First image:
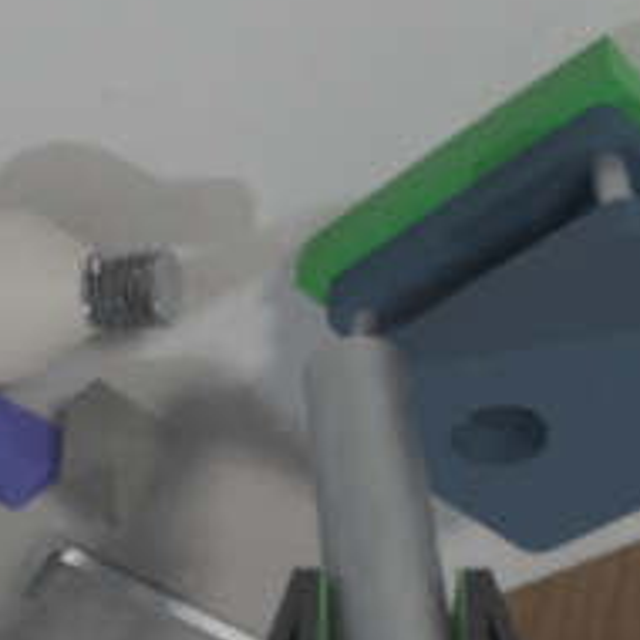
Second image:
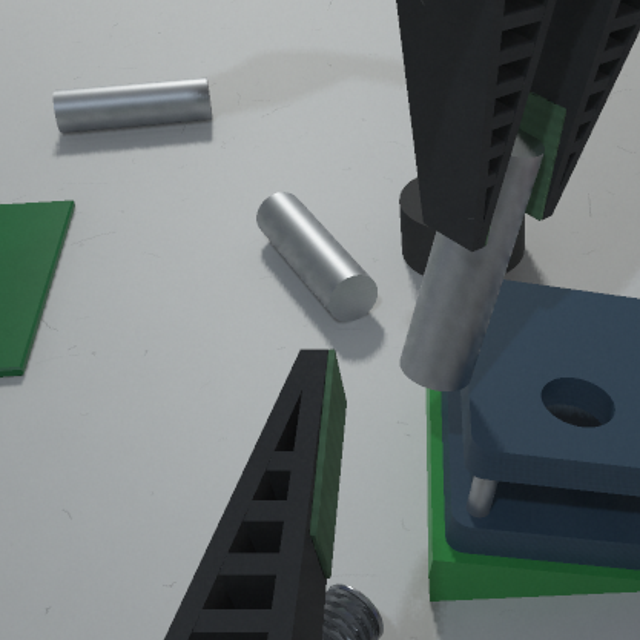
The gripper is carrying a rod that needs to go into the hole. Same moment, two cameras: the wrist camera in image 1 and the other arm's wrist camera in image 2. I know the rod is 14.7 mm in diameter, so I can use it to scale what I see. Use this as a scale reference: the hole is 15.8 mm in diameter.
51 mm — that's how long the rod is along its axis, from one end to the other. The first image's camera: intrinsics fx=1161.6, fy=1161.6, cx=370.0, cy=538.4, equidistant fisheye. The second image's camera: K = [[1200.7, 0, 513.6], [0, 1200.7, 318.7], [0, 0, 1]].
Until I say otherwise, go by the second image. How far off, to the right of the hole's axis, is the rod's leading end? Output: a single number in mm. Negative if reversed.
-30
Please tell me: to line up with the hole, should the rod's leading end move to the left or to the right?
Right
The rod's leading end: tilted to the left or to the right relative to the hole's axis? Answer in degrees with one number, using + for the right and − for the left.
-3
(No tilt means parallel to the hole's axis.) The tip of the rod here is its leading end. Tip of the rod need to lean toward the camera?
No
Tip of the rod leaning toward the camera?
Yes
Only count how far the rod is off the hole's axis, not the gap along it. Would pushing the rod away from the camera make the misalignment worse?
No
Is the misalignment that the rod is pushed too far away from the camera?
No
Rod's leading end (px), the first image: (355, 371)
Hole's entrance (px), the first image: (499, 437)
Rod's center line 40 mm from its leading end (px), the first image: (390, 626)
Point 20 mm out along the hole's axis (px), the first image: (508, 545)
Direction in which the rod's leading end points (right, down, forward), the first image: [-0.11, -0.84, 0.53]
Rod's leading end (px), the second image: (435, 369)
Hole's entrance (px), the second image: (578, 401)
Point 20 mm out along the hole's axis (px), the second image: (602, 325)
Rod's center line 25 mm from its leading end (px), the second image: (467, 262)
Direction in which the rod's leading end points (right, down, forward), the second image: [-0.28, 0.83, 0.49]
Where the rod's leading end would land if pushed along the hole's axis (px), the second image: (431, 388)
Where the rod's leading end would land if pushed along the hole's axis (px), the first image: (356, 345)
